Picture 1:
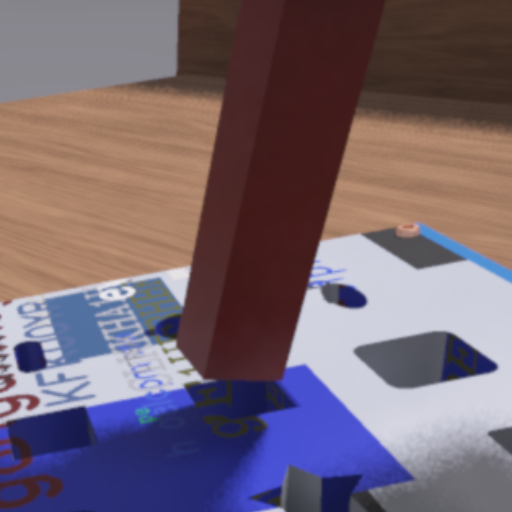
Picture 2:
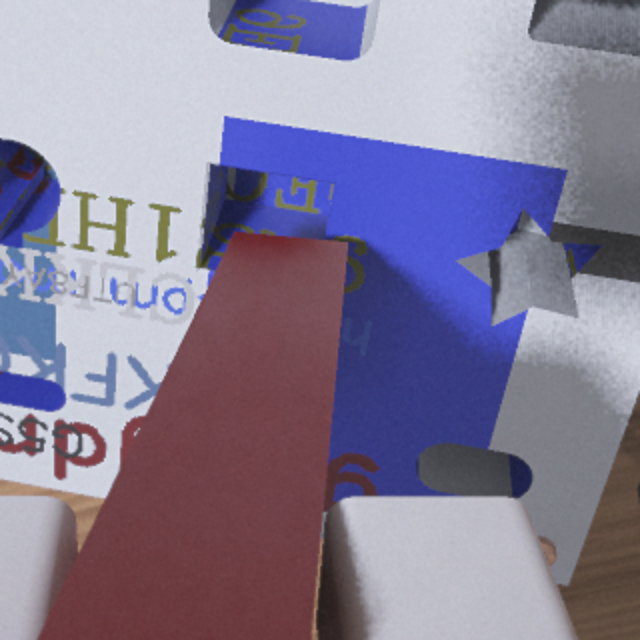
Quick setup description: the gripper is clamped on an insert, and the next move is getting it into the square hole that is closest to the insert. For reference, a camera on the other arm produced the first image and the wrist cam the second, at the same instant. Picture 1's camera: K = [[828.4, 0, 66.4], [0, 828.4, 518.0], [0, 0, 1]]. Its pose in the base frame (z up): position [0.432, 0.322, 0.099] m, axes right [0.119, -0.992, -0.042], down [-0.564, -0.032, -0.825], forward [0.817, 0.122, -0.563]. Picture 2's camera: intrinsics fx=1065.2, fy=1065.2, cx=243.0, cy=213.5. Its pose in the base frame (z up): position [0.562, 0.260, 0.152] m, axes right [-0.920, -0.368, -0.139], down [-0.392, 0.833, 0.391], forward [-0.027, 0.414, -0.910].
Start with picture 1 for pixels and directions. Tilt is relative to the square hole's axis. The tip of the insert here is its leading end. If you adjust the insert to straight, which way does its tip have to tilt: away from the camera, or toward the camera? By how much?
Away from the camera, 4 degrees
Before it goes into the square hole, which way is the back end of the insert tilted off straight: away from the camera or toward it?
The back end is tilted 4° away from the camera.
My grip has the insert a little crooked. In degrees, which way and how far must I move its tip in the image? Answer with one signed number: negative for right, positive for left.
-14°
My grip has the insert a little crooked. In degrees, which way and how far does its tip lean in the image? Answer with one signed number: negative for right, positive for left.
14°
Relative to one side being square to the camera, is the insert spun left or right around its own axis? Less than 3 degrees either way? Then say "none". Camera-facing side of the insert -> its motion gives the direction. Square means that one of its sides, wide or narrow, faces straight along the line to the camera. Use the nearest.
Right
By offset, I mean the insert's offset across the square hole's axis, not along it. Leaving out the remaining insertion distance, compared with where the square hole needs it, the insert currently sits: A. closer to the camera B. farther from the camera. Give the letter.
A
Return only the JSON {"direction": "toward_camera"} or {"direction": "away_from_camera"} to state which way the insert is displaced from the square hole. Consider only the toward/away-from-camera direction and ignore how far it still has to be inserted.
{"direction": "toward_camera"}
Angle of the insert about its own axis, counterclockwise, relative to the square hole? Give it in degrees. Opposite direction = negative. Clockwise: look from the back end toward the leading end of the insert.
+4
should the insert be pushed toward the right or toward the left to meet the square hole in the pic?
toward the right
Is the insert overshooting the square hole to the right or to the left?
left
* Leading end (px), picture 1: (227, 363)
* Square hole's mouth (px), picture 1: (238, 394)
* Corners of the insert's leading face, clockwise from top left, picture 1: (175, 346), (249, 347), (282, 380), (203, 379)
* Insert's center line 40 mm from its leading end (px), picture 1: (295, 65)
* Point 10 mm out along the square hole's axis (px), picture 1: (236, 336)
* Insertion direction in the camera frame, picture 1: [0.14, 0.81, 0.57]
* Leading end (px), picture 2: (286, 290)
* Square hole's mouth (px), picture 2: (264, 229)
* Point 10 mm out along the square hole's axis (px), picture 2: (252, 274)
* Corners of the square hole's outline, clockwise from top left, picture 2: (209, 165), (333, 185), (316, 289), (199, 270)
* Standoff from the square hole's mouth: 7.9 mm
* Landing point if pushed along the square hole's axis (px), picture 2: (294, 254)
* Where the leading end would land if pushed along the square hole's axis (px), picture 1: (229, 408)
